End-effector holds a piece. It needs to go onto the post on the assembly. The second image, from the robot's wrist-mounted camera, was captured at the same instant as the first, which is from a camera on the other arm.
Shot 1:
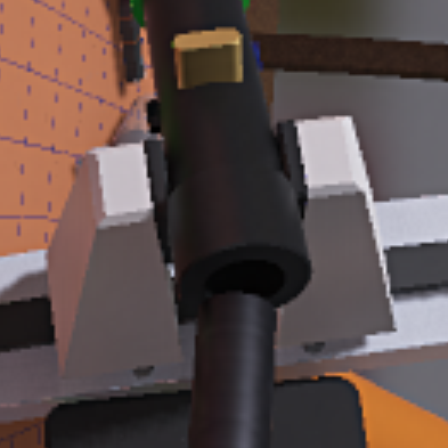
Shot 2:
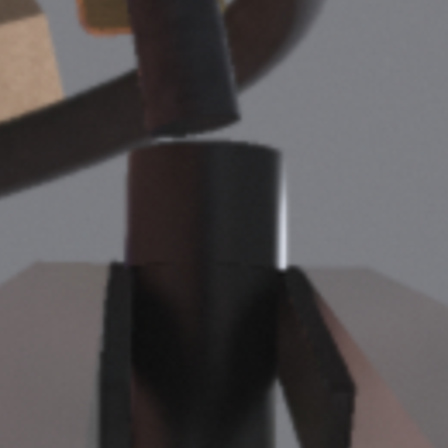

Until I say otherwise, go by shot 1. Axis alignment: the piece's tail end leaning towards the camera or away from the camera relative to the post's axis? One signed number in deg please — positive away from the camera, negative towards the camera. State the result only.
1
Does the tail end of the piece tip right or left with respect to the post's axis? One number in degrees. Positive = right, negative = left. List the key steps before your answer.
Leading end at [245, 283]
30 mm back along its center line: [208, 87]
If it were straight, that would be at [254, 84]
The difference has a component of 45.9 px left
At about 8.02 px/mm, that's 45.9 / 8.02 = 5.7 mm
Its tail end leans asin(5.7 / 30) = 11° that way, so its leading end points right
Answer: -11
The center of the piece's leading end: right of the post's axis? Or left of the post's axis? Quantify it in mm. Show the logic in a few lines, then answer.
Leading end at [245, 283], post at [237, 313]
Gap along the axis ≈ 2.4 mm
Pushed straight on, it lands at [244, 301]
Its miss has a component of 6.5 px right
Scale that way ≈ 9.21 px/mm
Offset = 6.5 / 9.21 = 0.7 mm
Answer: right, 0.7 mm
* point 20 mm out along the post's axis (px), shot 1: [244, 172]
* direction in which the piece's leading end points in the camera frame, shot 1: [0.13, 0.91, -0.39]
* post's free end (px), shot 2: [195, 126]
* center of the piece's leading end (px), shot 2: [206, 154]
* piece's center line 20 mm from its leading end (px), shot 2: [203, 368]
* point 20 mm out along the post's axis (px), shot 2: [234, 341]
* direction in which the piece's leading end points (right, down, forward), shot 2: [0.01, -0.97, 0.24]
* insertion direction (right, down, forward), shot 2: [-0.18, -0.96, 0.22]
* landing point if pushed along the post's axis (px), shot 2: [202, 130]
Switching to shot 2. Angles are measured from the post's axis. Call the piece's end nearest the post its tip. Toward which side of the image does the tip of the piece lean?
Right
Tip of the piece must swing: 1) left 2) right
1
